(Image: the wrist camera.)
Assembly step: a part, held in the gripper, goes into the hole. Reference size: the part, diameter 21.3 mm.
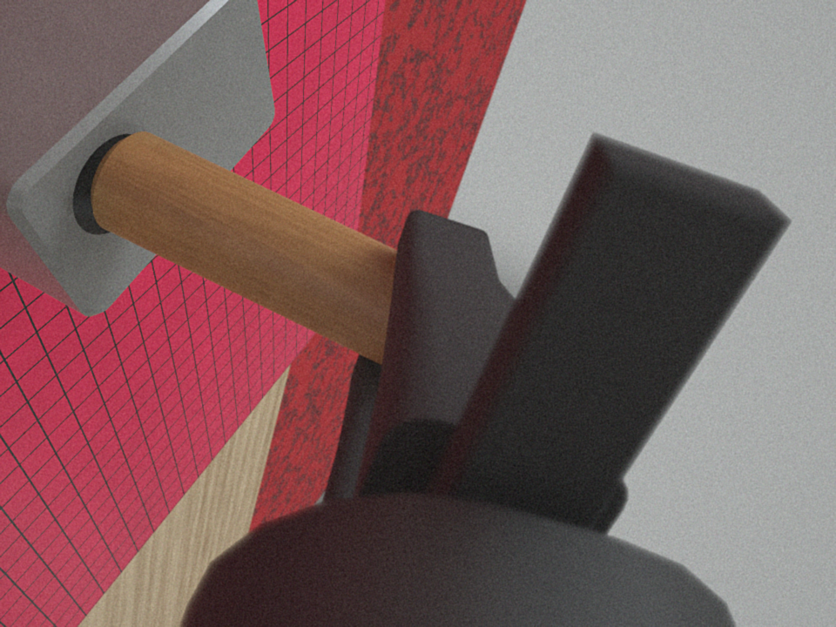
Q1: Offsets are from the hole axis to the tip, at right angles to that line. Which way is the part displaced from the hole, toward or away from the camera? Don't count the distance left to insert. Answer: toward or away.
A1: toward

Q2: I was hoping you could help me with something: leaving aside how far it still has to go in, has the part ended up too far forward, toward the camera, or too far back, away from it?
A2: forward

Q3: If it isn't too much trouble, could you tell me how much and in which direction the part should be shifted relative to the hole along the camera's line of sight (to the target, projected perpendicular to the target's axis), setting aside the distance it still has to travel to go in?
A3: 1.4 mm away from the camera

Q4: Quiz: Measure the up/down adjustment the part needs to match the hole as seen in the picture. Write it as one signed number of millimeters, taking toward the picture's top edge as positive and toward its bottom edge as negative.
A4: -1.9 mm

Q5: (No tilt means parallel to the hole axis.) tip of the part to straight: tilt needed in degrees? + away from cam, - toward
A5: +6°

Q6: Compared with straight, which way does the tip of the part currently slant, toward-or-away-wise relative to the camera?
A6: Toward the camera

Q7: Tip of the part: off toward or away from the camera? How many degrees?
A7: Toward, 6°
